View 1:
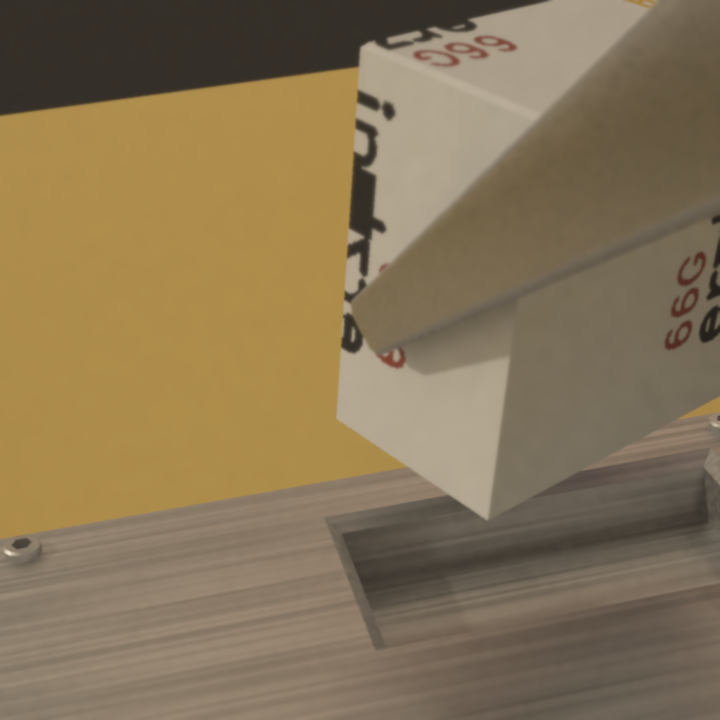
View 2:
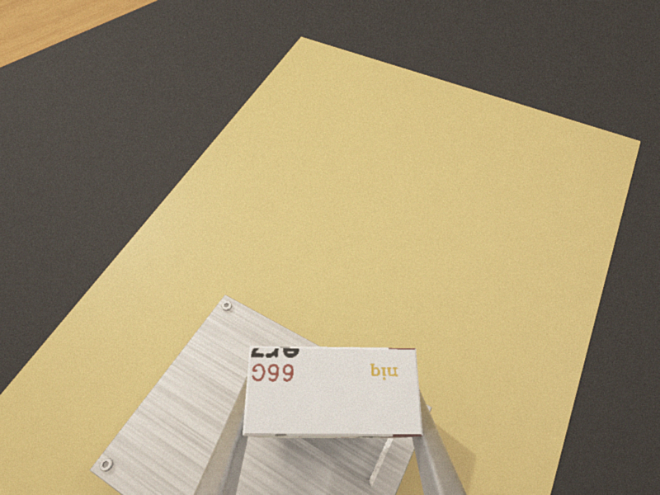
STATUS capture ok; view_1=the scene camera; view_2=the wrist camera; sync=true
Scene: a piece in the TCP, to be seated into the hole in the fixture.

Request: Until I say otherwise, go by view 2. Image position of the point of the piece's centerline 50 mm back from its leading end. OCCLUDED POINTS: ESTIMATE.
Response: (333, 389)
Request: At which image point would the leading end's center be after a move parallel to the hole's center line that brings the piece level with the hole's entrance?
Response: (327, 414)
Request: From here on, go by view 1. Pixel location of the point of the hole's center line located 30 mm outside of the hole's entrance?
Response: (557, 348)
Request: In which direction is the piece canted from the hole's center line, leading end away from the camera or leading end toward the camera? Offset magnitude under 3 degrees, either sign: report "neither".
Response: away
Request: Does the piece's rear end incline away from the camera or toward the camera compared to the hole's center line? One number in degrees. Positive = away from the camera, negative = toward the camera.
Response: -4
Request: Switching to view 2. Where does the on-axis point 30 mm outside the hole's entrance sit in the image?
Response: (328, 398)
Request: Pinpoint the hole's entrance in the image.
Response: (328, 414)
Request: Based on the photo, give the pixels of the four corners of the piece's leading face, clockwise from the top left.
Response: (265, 371), (388, 372), (392, 436), (261, 436)
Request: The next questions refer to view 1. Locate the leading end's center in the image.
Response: (555, 400)
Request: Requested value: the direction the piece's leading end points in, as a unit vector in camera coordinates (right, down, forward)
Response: [-0.06, 0.86, 0.51]
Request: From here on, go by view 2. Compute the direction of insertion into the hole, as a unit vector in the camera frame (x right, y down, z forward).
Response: [0.00, 0.54, 0.84]
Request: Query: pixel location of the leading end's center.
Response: (327, 403)
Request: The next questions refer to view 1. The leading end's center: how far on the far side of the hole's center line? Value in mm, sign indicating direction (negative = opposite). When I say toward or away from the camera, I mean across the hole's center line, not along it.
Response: -0.3
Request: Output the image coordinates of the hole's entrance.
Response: (559, 539)
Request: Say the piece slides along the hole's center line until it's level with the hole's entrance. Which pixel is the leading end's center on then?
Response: (557, 540)
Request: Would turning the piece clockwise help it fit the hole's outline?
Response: Yes.
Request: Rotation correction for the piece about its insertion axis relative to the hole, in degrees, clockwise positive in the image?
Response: +29
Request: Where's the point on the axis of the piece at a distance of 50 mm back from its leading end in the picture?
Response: (612, 38)
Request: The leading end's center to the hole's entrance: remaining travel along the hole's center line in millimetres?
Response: 22.4 mm
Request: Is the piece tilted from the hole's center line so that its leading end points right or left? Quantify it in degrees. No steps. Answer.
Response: left, 8 degrees
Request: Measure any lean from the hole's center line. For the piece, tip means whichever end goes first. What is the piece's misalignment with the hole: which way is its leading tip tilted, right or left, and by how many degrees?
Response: Left, 8 degrees
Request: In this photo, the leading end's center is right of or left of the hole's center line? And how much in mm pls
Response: left, 0.2 mm
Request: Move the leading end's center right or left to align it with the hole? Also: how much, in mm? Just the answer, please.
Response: right, 0.2 mm
